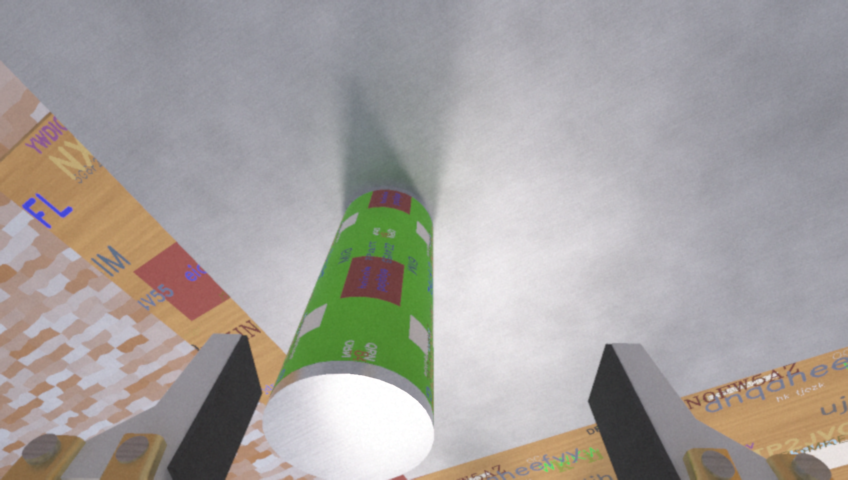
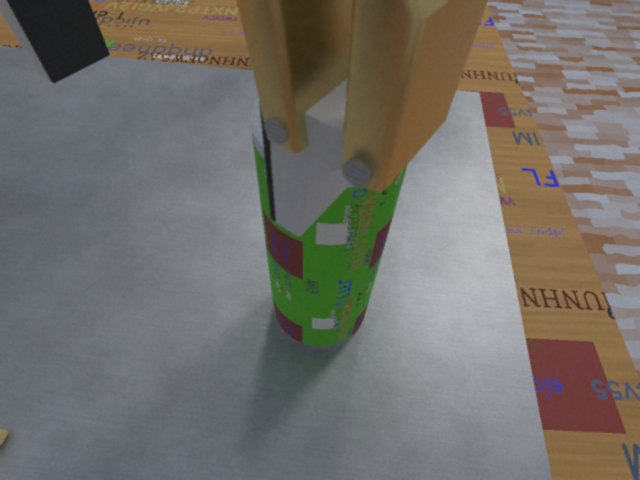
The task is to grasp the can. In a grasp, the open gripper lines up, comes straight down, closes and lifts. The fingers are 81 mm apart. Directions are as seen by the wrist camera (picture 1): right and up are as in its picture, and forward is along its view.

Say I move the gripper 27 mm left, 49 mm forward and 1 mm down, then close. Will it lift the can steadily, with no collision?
Yes
